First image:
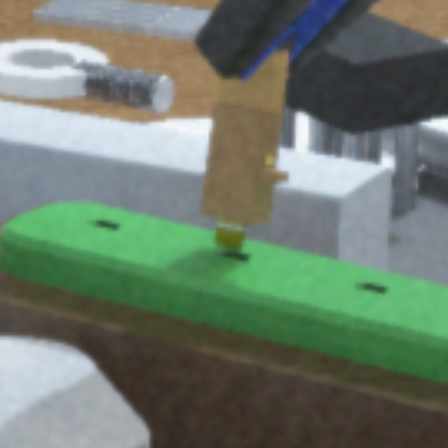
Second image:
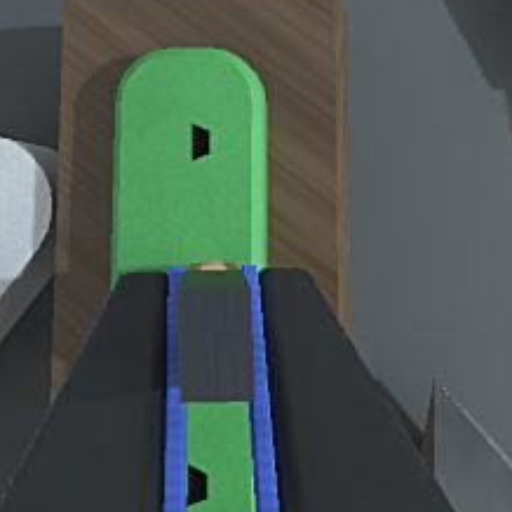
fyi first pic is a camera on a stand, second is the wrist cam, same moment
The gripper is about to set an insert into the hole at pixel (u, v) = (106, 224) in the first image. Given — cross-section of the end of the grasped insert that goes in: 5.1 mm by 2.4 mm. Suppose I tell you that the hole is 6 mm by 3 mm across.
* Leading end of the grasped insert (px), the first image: (231,246)
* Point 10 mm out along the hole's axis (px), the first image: (107,165)
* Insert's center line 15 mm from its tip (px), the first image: (242,153)
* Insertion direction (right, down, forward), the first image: [-0.03, 0.94, 0.33]
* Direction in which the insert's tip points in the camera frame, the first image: [-0.12, 0.98, 0.16]
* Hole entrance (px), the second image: (200,142)
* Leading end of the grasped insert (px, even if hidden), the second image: (213,291)
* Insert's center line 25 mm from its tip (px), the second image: (214,307)
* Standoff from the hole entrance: 0.4 mm
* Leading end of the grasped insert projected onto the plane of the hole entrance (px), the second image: (214,291)
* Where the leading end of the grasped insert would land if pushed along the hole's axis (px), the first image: (231,248)

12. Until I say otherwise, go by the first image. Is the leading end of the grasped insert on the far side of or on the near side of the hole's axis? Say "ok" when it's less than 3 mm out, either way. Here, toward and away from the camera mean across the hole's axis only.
Near side

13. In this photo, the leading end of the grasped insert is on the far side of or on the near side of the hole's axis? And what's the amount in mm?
10.7 mm to the near side

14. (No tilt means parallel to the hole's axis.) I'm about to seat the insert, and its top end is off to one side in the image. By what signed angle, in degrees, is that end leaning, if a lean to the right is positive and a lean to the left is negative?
5.1°

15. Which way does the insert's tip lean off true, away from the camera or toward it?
Toward

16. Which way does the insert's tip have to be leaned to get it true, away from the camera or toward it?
Away

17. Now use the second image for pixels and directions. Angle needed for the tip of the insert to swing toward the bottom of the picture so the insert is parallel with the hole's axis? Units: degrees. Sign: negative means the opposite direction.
-0.8
